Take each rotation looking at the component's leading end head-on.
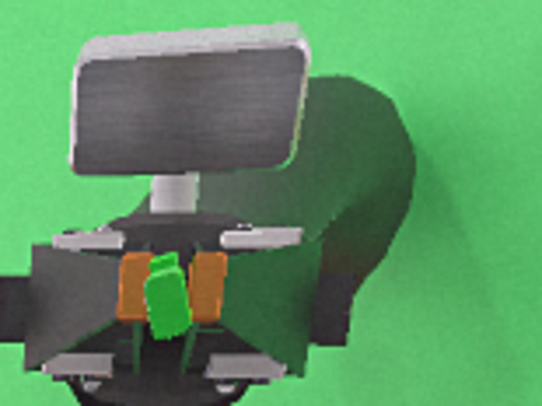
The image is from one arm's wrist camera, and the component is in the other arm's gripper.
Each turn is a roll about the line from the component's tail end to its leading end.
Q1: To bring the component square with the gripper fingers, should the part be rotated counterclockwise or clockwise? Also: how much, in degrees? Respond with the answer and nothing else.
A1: 16° clockwise
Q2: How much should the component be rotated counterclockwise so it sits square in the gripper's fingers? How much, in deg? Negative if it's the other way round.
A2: -16
